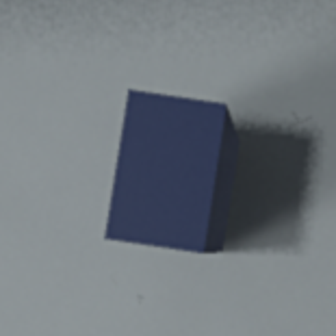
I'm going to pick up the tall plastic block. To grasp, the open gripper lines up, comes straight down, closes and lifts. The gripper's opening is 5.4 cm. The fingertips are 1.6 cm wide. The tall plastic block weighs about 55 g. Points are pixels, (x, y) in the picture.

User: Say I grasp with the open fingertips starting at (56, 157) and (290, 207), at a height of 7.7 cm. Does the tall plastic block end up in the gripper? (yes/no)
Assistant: yes
